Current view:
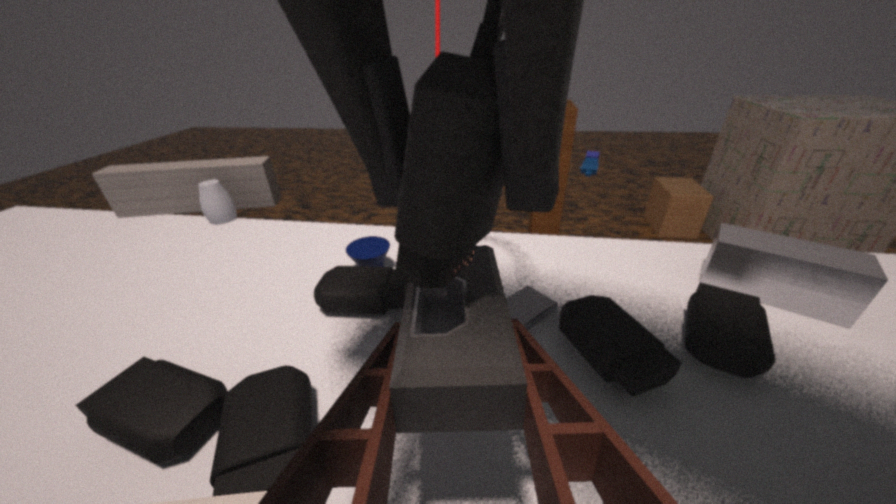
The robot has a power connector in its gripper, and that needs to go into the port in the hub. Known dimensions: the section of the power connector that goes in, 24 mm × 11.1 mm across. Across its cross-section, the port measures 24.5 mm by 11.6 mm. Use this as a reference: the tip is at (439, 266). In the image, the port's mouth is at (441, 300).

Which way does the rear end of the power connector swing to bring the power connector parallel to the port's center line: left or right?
left
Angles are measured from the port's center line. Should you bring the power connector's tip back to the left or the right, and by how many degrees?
The right, 13°
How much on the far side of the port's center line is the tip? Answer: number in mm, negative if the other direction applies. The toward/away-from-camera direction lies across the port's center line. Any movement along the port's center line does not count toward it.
4.8
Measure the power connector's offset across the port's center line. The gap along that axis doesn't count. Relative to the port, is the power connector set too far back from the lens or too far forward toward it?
Too far back from the lens, 4.8 mm.
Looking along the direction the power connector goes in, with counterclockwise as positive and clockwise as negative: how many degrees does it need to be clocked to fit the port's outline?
27°
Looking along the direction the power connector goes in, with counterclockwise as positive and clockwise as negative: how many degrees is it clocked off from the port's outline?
-27°
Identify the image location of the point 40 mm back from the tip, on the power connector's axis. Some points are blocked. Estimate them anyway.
(474, 96)
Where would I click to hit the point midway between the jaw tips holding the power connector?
(462, 199)
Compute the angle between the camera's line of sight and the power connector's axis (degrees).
60°
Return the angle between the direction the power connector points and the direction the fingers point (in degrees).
21°
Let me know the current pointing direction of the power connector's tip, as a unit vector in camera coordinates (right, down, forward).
[-0.19, 0.87, 0.46]
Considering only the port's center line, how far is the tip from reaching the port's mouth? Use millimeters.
7.2 mm
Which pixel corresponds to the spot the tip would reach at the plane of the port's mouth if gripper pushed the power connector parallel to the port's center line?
(440, 290)
